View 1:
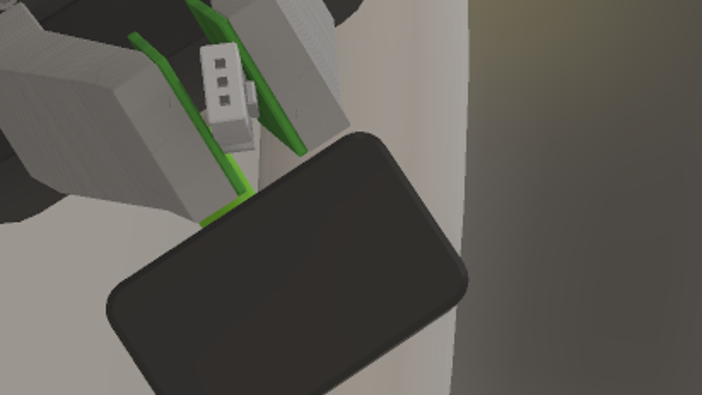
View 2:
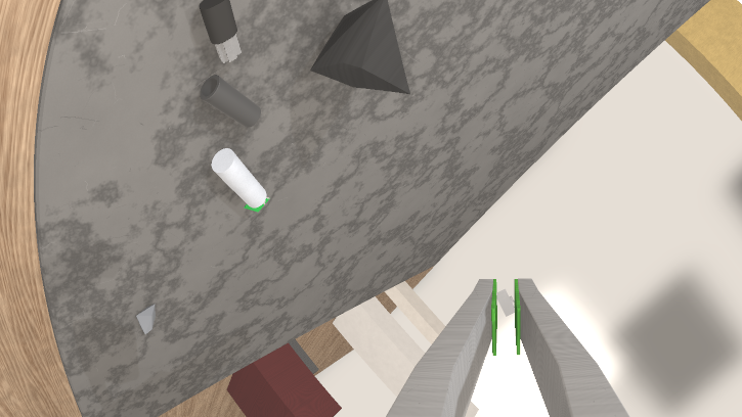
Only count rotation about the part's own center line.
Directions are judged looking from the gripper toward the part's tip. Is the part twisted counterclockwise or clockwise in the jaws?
Counterclockwise
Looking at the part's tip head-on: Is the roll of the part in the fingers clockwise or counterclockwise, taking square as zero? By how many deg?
Clockwise, 25.4°
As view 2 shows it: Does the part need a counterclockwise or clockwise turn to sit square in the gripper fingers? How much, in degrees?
Clockwise, 25.4°
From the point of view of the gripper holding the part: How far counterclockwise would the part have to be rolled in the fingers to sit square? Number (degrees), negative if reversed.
-25.4
